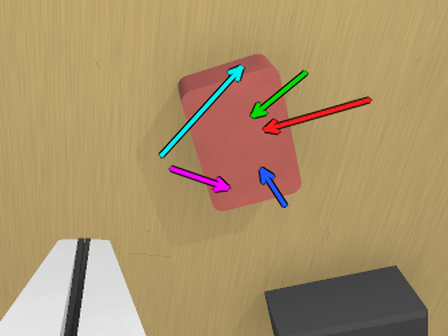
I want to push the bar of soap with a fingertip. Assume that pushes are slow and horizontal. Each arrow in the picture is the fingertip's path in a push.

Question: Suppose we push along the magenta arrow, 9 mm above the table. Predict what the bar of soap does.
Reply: It slides, and turns counterclockwise by about 25° (seen from above).

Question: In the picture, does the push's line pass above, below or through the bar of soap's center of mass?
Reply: Below it

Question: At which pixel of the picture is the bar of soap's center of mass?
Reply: (239, 135)

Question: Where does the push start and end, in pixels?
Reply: From (171, 168) to (227, 187)
